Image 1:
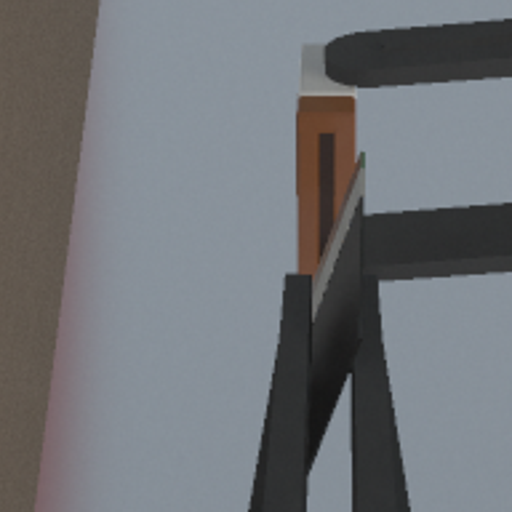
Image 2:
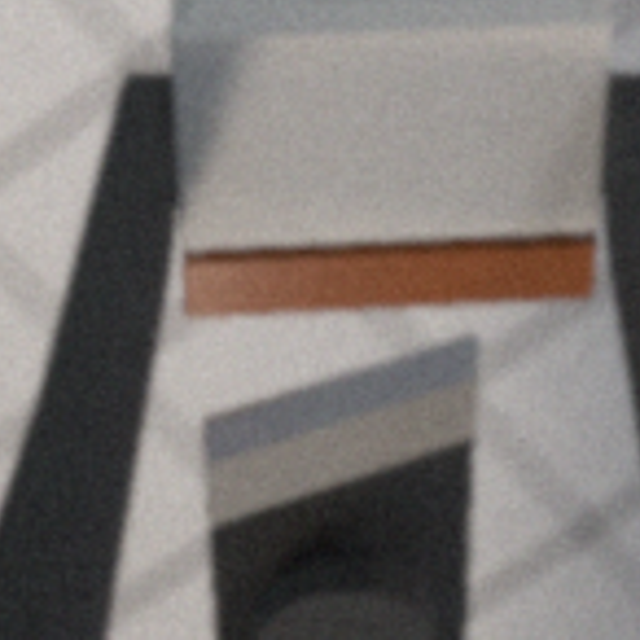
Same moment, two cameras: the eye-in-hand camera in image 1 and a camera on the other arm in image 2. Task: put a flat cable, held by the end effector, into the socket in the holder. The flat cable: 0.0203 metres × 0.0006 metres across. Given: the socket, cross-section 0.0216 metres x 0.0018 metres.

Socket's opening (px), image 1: (325, 208)
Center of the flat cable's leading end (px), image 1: (337, 221)
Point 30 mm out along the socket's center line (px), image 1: (323, 366)
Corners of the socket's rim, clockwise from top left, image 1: (319, 134), (333, 134), (332, 279), (318, 278)
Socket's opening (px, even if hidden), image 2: (387, 269)
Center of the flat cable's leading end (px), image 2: (344, 376)
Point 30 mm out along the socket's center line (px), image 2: (386, 576)
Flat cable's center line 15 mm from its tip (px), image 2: (345, 524)
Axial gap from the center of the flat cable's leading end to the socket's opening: 8 mm
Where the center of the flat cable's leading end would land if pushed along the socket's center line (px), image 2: (343, 288)
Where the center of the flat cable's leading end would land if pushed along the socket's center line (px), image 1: (337, 187)
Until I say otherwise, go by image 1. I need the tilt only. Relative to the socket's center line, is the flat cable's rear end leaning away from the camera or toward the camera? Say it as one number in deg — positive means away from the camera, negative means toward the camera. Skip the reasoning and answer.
0
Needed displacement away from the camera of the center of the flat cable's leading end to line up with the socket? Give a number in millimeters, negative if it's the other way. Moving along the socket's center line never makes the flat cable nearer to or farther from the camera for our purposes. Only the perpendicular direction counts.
3
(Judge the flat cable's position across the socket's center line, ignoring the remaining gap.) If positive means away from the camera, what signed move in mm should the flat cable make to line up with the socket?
+3 mm
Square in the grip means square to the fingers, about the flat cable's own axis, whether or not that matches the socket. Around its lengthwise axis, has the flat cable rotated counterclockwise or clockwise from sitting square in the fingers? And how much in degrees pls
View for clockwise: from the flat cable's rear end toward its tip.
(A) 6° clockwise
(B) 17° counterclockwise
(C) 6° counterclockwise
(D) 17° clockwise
D
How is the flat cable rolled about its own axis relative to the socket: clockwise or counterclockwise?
Clockwise
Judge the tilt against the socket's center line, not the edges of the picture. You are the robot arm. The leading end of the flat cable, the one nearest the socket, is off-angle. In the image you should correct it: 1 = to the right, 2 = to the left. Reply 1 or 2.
2
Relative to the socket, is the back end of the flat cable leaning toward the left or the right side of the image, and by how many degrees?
Toward the left side, 2 degrees
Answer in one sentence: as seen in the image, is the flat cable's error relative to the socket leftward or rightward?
Its error is rightward.
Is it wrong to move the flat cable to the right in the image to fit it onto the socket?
Yes
